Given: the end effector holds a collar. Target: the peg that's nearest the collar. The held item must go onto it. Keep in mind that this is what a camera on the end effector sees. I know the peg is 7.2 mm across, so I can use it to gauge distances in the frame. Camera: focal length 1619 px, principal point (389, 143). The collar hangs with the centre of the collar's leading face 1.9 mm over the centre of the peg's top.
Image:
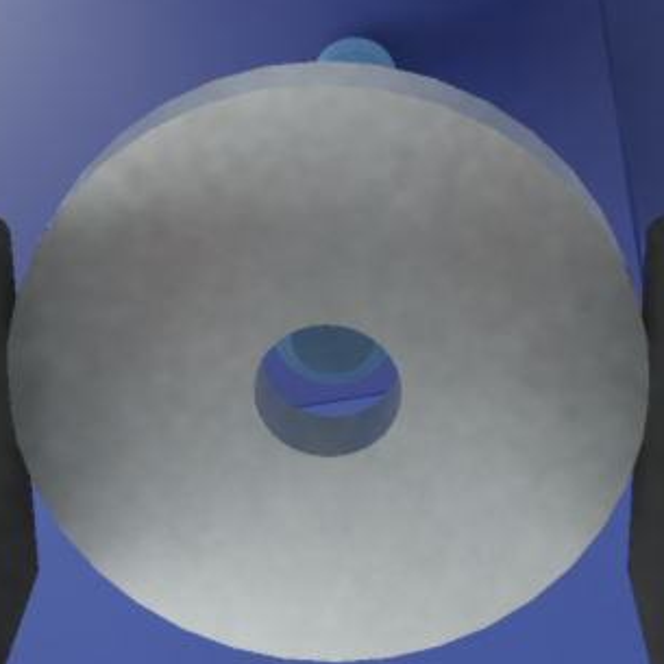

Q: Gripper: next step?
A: It's lined up and straight, so slide it straight on.
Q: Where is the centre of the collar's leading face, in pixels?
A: (331, 354)
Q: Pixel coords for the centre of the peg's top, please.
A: (332, 337)
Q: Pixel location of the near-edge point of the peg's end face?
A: (335, 300)
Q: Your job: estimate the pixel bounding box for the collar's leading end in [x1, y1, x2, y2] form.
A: [28, 60, 637, 613]
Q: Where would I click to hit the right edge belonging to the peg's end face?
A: (374, 341)
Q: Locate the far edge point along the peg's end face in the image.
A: (329, 374)
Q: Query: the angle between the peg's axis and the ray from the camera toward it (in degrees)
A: 26.2
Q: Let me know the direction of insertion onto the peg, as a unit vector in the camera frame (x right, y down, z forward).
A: [0.00, -0.33, 0.94]
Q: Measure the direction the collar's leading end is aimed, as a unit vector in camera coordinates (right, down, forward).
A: [0.01, -0.33, 0.94]
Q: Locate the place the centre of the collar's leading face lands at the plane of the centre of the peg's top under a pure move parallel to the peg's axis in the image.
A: (332, 338)
